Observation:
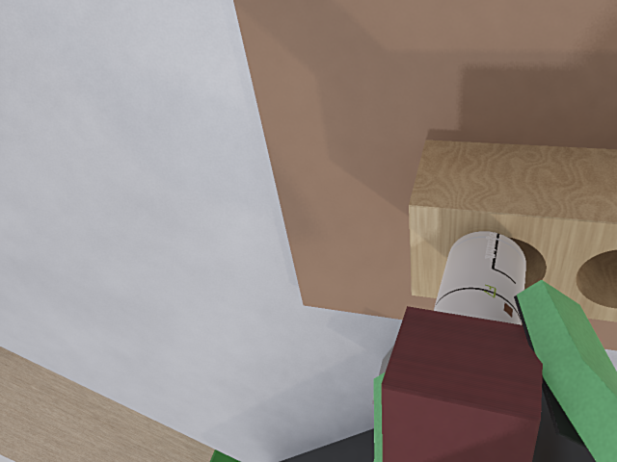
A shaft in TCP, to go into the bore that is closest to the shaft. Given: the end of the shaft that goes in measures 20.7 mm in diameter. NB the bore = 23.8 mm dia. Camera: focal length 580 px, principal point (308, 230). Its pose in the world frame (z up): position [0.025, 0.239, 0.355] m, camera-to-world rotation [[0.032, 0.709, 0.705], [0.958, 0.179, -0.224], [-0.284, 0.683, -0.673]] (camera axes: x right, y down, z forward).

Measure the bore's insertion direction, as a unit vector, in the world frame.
[0.00, 0.00, -1.00]

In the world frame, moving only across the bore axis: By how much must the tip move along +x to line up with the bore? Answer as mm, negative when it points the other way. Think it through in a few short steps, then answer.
Move right ≈ 4.1 mm, along [-0.12, 0.99, 0.00]
Move farther from the camera ≈ 4.4 mm, along [0.99, 0.12, 0.00]
x: 4.1 × -0.12 + 4.4 × 0.99 = 3.9 mm
Final answer: 3.9

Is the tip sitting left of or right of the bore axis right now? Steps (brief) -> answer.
Tip at (487, 259), bore at (501, 266)
Gap along the axis ≈ 1.8 mm
Pushed straight in, it lands at (487, 254)
Its miss has a component of 15.0 px left
Scale that way ≈ 3.7 px/mm
Offset = 15.0 / 3.7 = 4.1 mm
Final answer: Left

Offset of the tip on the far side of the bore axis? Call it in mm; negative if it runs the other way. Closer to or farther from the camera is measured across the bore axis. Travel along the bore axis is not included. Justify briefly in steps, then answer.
Tip at (487, 259), bore at (501, 266)
Gap along the axis ≈ 1.8 mm
Pushed straight in, it lands at (487, 254)
Its miss has a component of 10.8 px closer to the camera
Scale that way ≈ 2.44 px/mm
Offset = 10.8 / 2.44 = 4.4 mm
Final answer: -4.4

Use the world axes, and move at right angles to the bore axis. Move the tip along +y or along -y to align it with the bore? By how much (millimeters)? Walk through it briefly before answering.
Move right ≈ 4.1 mm, along [-0.12, 0.99, 0.00]
Move farther from the camera ≈ 4.4 mm, along [0.99, 0.12, 0.00]
y: 4.1 × 0.99 + 4.4 × 0.12 = 4.6 mm
Final answer: +y, 4.6 mm

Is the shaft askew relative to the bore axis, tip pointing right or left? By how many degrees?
Right, 2°

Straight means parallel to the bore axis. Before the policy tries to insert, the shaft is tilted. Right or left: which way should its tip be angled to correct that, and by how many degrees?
Left, 2 degrees

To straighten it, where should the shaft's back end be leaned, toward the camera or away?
It should be leaned away from the camera.

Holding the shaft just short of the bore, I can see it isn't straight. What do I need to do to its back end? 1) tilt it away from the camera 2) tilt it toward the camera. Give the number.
1

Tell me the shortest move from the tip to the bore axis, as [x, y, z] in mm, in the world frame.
[3.9, 4.6, 0.0]

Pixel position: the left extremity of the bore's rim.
(458, 262)

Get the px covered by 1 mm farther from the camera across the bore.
2.4

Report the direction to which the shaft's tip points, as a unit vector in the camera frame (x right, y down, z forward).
[0.34, -0.52, 0.78]

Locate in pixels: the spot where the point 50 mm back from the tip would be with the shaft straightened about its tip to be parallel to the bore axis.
(469, 419)

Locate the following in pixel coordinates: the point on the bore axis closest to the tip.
(501, 271)

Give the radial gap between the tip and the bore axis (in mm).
6.0 mm
